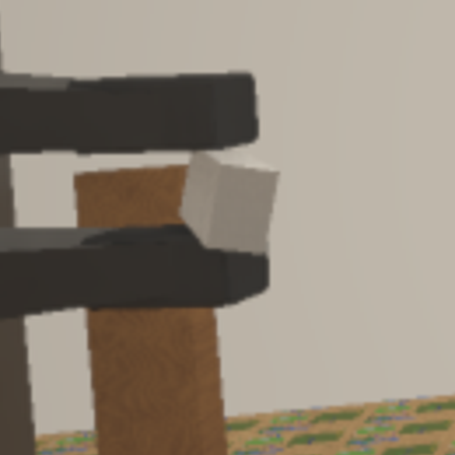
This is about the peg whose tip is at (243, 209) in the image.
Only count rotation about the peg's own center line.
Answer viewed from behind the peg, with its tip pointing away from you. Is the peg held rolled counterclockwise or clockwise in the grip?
counterclockwise
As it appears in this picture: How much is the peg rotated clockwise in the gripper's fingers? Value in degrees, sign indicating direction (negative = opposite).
14
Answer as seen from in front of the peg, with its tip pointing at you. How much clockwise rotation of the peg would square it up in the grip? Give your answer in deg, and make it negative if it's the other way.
-14
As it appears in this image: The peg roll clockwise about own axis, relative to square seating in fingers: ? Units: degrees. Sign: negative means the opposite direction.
14
